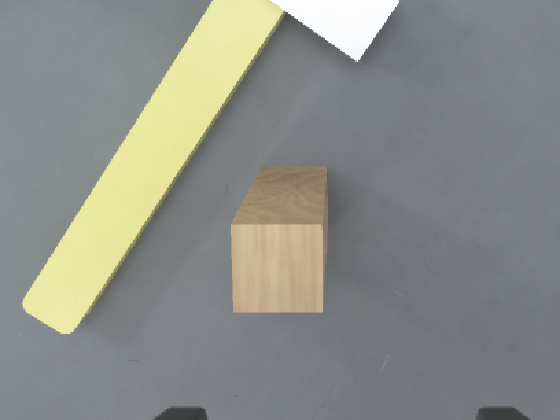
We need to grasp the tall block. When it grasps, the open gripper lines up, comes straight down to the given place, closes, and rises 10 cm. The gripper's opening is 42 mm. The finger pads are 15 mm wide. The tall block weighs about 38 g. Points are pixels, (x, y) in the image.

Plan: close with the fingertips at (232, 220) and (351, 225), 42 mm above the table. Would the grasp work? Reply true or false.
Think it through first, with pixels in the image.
Way in: clear.
The fingers overlap it by 46 mm from their tips.
Width at the pads: 27 mm
Once gripped, the pads press on it head-on.
Weight: about 38 g
Center of mass: (287, 228), 2 mm horizontally from the middle of where it's gripped
The pads can hold that.
Answer: true
